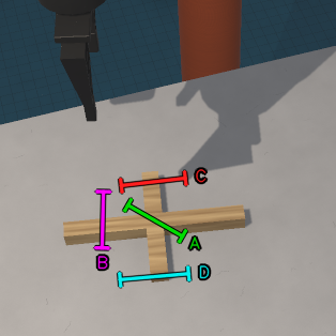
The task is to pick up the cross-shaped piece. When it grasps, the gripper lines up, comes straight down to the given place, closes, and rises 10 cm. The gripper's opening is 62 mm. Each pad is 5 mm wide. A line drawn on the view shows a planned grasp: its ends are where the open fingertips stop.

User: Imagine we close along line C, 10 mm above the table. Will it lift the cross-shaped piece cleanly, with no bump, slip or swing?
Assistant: Yes.
